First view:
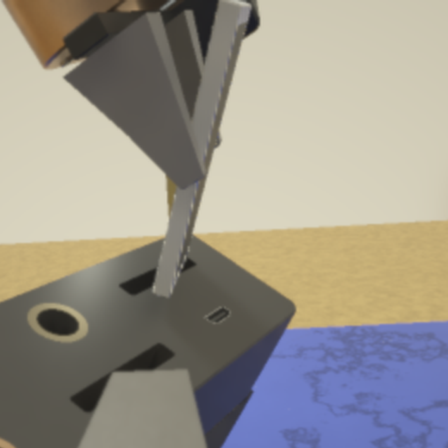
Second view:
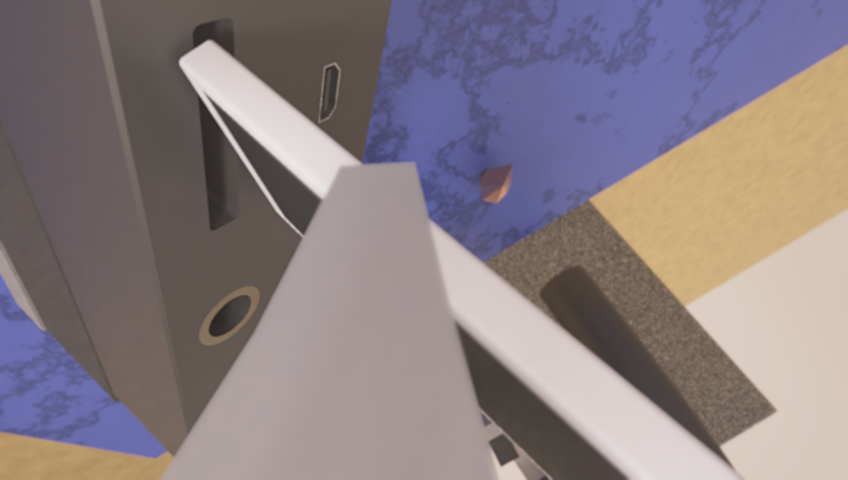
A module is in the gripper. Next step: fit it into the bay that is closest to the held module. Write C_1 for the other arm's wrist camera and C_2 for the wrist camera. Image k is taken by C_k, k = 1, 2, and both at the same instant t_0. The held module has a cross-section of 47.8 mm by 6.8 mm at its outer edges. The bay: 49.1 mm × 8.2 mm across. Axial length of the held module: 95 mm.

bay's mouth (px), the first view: (160, 274)
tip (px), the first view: (170, 273)
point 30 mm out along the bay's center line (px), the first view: (183, 209)
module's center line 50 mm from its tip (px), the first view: (201, 147)
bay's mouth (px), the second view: (220, 139)
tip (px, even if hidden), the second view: (249, 141)
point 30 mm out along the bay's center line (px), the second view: (329, 222)
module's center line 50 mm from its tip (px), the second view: (419, 297)
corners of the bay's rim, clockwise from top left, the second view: (191, 26), (233, 15), (239, 216), (210, 233)
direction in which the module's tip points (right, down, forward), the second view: [-0.70, -0.59, 0.40]
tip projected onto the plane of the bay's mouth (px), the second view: (238, 132)
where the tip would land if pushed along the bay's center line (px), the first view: (168, 280)

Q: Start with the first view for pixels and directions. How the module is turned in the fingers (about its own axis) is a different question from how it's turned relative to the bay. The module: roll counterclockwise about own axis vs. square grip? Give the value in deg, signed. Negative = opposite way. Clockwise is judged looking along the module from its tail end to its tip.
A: 0

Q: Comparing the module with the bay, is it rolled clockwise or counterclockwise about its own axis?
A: counterclockwise

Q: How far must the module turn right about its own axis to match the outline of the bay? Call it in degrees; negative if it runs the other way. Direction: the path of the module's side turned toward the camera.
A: -24

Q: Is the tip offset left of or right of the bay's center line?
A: right

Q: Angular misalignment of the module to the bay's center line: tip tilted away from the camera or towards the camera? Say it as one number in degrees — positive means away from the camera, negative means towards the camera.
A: -6

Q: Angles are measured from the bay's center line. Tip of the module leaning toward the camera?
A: Yes

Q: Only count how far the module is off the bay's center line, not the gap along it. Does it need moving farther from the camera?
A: Yes.

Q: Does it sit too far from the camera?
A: No.

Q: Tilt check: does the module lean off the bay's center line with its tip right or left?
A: right

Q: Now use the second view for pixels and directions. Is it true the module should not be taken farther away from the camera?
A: Yes

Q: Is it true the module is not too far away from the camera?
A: No
